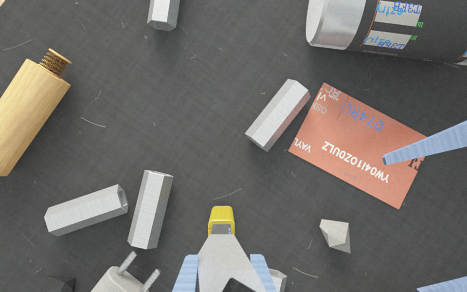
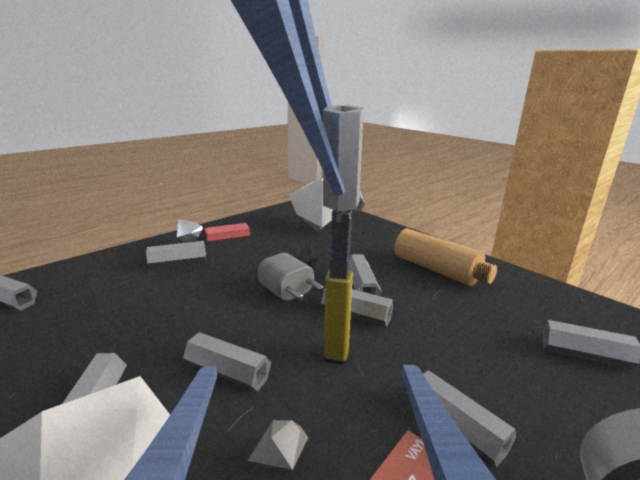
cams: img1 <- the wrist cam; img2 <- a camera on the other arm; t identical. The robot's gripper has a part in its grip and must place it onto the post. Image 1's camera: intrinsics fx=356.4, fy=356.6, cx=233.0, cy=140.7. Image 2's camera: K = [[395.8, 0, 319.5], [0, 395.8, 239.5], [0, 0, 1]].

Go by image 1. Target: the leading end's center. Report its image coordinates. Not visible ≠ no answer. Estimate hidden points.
[221, 255]

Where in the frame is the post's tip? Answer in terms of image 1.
[220, 252]

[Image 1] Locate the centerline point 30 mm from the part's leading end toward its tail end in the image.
[229, 280]

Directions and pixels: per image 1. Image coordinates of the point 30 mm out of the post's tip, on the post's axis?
[219, 275]

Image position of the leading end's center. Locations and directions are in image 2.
[341, 204]

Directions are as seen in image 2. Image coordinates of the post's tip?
[342, 210]

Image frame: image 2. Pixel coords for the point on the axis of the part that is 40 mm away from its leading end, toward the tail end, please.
[343, 124]

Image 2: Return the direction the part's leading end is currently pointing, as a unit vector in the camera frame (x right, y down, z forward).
[0.01, 0.87, 0.50]

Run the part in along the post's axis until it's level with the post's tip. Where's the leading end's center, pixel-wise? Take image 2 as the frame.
[341, 210]

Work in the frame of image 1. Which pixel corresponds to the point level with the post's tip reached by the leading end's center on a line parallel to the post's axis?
[221, 253]

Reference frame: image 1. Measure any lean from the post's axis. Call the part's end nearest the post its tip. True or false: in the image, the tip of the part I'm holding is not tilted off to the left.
False

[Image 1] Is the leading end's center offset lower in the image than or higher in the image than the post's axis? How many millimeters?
0 mm

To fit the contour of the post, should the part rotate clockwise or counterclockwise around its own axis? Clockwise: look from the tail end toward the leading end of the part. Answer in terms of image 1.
counterclockwise

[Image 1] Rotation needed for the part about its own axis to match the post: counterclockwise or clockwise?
counterclockwise
